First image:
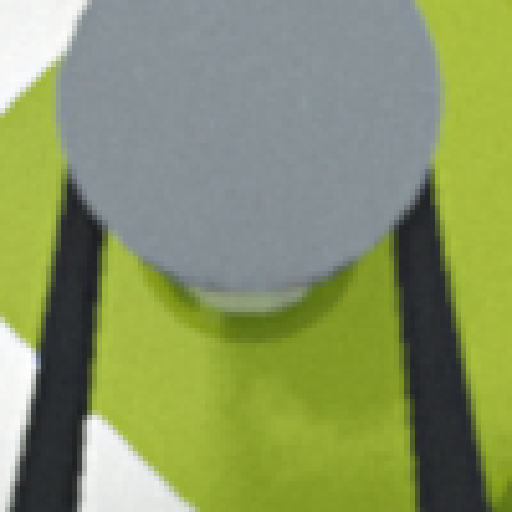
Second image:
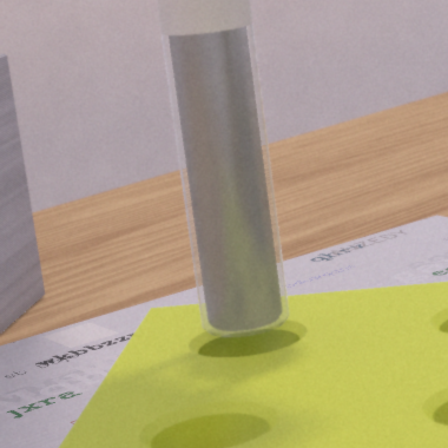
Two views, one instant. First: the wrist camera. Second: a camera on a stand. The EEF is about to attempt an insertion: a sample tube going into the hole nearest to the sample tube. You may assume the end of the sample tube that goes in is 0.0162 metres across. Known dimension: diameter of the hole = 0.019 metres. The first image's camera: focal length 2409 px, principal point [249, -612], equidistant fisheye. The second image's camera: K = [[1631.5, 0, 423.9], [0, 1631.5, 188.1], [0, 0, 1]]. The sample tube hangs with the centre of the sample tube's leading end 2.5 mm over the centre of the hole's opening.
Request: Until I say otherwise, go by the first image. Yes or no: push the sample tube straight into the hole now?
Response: Yes. It's lined up and straight, so push it straight in.
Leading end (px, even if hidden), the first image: [249, 230]
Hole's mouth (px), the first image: [248, 231]
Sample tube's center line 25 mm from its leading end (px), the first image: [249, 212]
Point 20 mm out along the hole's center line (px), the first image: [249, 218]
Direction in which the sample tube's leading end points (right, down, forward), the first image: [0.00, 0.40, 0.92]
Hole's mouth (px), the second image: [248, 337]
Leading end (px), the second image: [246, 324]
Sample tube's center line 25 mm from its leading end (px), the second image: [228, 193]
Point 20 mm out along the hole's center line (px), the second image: [234, 233]
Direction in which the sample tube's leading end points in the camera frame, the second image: [0.10, 0.97, 0.22]
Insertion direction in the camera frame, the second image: [0.10, 0.97, 0.22]
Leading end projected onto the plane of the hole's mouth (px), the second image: [248, 337]
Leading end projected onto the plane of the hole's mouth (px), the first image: [249, 231]
